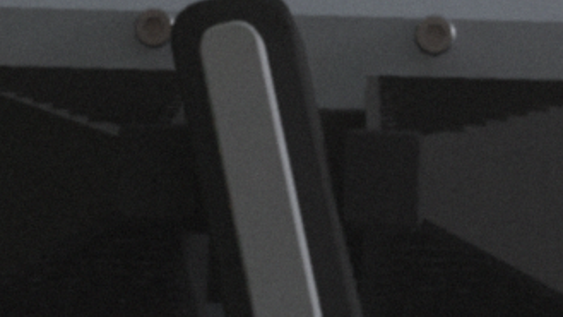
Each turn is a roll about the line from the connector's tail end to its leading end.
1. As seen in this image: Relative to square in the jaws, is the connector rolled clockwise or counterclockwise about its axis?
counterclockwise

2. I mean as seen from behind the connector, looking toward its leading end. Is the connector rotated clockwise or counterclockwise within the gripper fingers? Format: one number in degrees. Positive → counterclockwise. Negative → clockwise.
-14

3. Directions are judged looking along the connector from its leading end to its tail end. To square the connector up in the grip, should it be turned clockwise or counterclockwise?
clockwise

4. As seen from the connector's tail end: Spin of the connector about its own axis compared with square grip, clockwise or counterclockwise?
clockwise
